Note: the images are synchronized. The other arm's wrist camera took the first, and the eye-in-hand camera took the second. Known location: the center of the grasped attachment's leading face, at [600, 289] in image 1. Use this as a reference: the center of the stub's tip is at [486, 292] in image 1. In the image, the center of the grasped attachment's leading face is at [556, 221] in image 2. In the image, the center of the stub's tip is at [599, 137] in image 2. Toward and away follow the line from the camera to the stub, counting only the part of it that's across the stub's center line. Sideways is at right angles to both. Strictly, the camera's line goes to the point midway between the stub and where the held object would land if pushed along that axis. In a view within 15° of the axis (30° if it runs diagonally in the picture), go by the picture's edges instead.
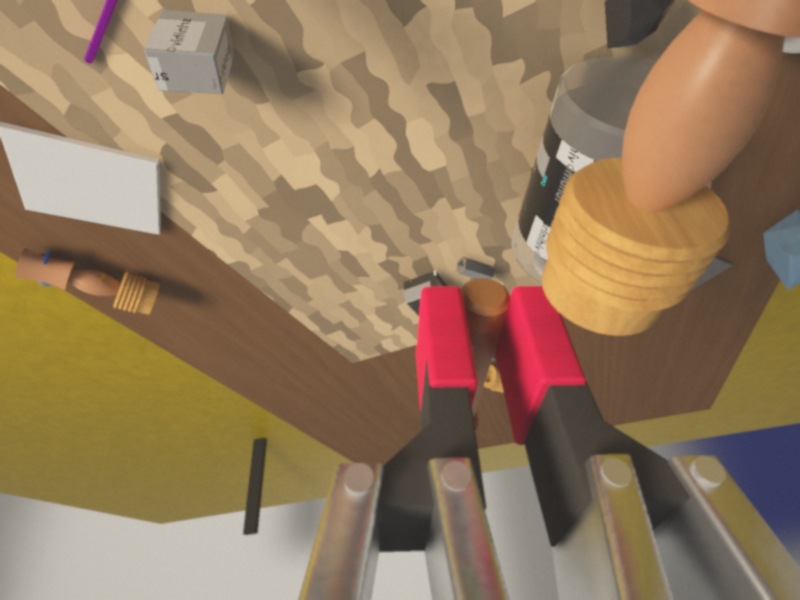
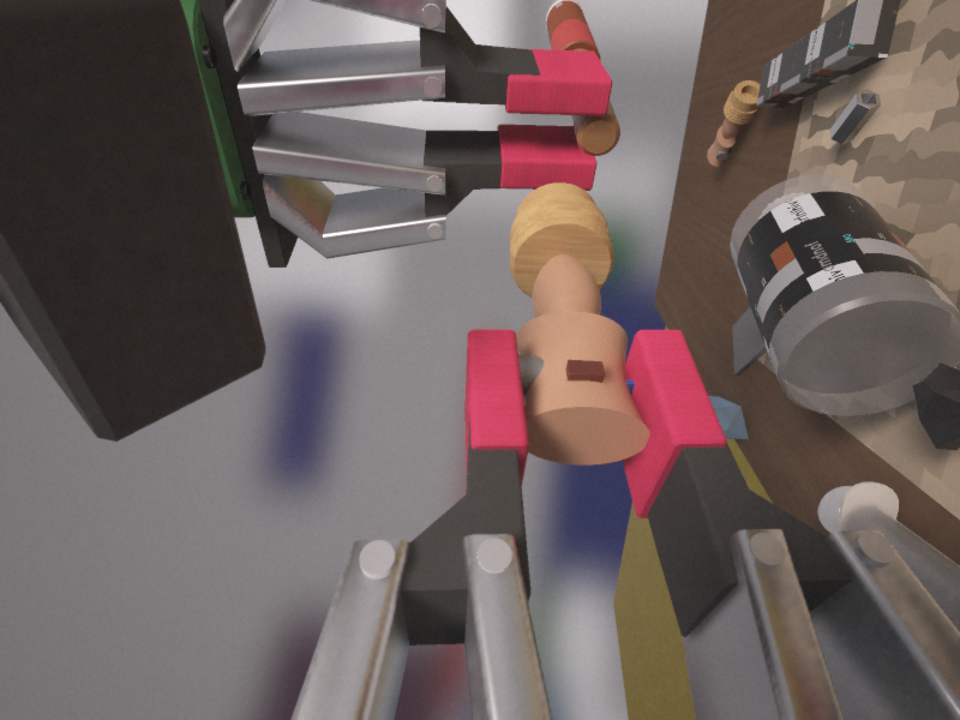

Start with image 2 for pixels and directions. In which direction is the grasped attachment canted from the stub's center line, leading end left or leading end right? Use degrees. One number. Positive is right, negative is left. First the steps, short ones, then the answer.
Leading end at [556, 221]
50 mm back along its center line: [571, 341]
If it were straight, that would be at [571, 341]
The difference has a component of 0.1 px right
At about 4.76 px/mm, that's 0.1 / 4.76 = 0.0 mm
Its back end leans asin(0.0 / 50) = 0° that way
So: 0

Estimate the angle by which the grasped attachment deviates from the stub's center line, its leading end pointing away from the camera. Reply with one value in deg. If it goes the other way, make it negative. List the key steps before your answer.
Leading end at [556, 221]
50 mm back along its center line: [571, 341]
If it were straight, that would be at [571, 341]
The difference has a component of 0.0 px farther from the camera
At about 3.5 px/mm, that's 0.0 / 3.5 = 0.0 mm
Its back end leans asin(0.0 / 50) = 0° that way
So: 0

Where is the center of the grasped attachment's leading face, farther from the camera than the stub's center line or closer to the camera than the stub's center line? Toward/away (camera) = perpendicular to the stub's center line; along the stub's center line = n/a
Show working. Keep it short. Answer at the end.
Image 2: leading end at [556, 221], stub at [599, 137]
Image 1: leading end at [600, 289], stub at [486, 292]
Let g be the gap along the axis, d the offset away from image 2's camera, and s the offset to the right in image 2
s ≈ -15.4 mm
In image 2 it looks 16.6 mm out along the axis: 0.4 g + 0.91 d + 0.11 s = 16.6
In image 1 it looks 5.8 mm out along the axis: 0.69 g + 0.45 d + 0.57 s = 5.8
Solving: g = 11.2 mm, d = 15.2 mm
So: Farther

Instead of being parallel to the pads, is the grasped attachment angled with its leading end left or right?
Right
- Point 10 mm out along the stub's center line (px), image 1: [494, 260]
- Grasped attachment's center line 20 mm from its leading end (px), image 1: [642, 208]
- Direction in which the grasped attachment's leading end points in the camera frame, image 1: [-0.03, 0.65, 0.76]
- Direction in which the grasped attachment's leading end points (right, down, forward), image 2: [0.04, -0.69, 0.72]
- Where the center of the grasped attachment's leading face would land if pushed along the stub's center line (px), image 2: [553, 201]
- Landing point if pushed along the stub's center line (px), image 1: [581, 324]

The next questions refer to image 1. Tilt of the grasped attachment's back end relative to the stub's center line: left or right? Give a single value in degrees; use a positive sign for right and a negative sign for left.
0

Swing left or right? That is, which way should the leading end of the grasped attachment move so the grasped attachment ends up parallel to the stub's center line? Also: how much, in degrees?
0 deg
